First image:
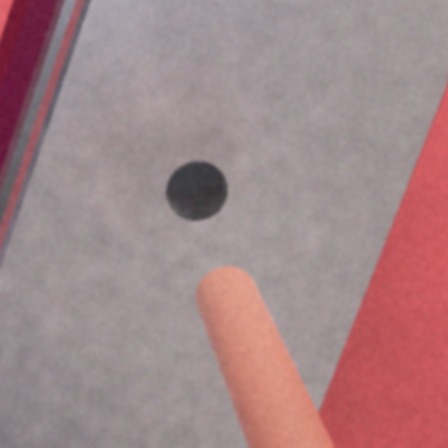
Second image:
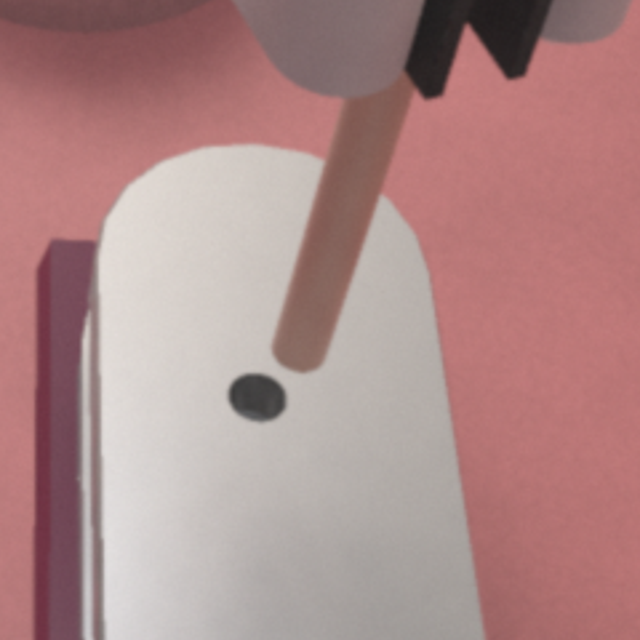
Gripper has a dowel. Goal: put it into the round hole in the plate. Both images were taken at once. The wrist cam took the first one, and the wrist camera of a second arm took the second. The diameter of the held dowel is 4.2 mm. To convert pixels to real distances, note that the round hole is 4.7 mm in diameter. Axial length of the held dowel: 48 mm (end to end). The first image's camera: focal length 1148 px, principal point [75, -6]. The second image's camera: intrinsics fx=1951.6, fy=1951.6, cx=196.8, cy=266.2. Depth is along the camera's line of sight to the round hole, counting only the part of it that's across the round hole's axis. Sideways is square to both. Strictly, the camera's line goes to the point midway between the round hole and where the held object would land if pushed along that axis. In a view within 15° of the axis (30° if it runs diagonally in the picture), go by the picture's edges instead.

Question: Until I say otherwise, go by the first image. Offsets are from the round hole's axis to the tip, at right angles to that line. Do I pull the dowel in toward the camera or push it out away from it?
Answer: Pull it in toward the camera, 3.2 mm.

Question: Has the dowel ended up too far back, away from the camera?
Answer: Yes

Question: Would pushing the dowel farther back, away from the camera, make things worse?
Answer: Yes

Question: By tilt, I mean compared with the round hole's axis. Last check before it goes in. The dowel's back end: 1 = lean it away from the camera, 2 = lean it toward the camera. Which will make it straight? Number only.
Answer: 2

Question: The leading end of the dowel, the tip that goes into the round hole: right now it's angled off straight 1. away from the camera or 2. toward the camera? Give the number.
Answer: 2

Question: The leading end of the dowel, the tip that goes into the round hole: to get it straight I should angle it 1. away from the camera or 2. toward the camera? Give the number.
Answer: 1
